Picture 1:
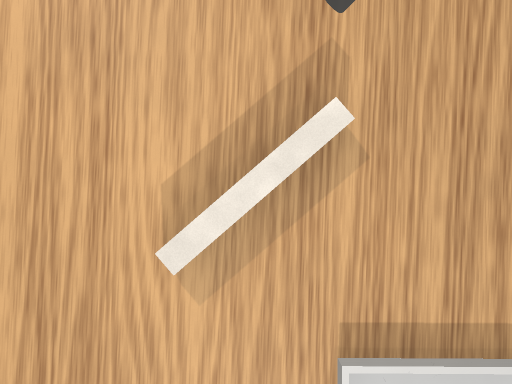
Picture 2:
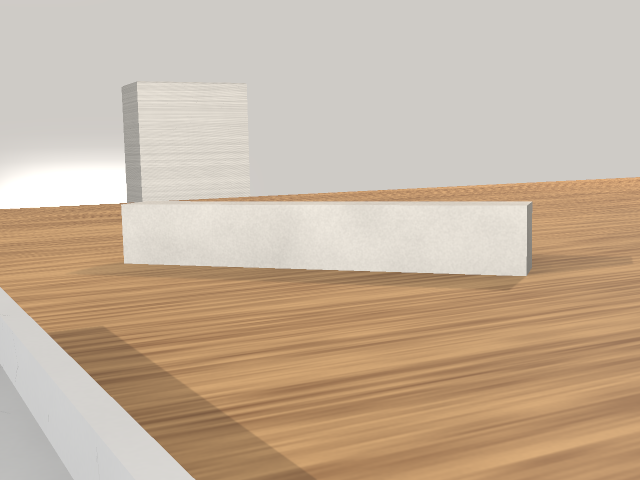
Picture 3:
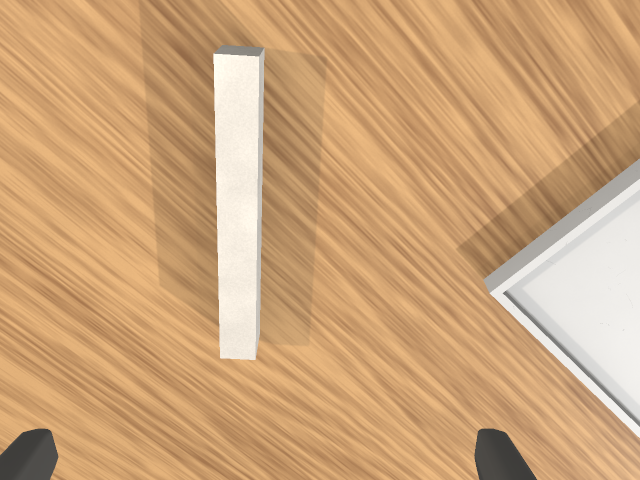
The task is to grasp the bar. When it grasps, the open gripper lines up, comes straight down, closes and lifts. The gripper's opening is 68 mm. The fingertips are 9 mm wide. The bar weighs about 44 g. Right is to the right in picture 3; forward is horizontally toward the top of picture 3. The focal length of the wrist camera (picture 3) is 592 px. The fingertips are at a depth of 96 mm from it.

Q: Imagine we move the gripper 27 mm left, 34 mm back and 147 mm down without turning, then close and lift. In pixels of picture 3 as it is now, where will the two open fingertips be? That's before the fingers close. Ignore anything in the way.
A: (152, 234) and (318, 233)

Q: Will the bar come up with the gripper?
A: No.

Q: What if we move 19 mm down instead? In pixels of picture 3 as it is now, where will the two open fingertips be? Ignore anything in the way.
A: (95, 368) and (453, 368)

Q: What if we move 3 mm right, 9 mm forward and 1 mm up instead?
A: (61, 403) and (504, 403)
